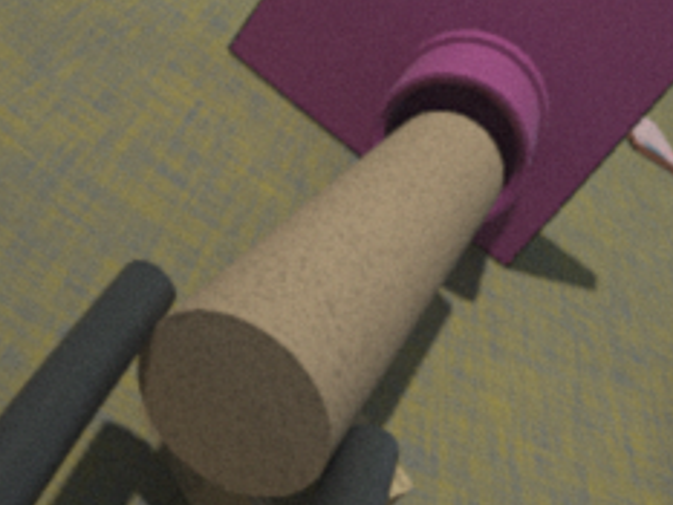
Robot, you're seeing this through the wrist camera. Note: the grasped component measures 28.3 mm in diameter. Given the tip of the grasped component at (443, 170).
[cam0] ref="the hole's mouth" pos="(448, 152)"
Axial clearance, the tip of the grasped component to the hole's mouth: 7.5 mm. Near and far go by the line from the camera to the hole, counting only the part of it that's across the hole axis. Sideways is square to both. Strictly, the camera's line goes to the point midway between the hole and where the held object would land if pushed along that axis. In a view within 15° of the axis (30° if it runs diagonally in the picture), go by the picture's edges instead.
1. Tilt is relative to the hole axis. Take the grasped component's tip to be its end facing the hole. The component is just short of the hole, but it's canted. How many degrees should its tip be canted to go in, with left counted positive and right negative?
+7°
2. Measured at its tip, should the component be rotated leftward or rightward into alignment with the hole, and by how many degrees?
Leftward, 7°
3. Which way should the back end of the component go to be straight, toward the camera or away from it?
Away from the camera, by 2°.
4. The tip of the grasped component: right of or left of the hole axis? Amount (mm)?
1 mm right
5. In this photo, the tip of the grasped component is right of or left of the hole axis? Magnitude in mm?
1 mm right
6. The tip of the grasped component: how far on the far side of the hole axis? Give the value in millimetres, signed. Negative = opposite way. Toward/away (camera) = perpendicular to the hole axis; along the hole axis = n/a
2
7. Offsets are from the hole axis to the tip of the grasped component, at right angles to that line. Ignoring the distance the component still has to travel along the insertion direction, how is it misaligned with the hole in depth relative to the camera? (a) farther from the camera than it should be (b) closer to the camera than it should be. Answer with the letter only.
a
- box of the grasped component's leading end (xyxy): [386, 112, 502, 226]
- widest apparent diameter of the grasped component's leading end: 121 px
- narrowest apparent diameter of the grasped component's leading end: 110 px
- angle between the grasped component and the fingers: 10°
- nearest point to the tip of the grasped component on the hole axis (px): (442, 163)
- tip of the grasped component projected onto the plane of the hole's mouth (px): (448, 159)
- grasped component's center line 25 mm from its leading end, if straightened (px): (423, 215)
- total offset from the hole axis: 2 mm
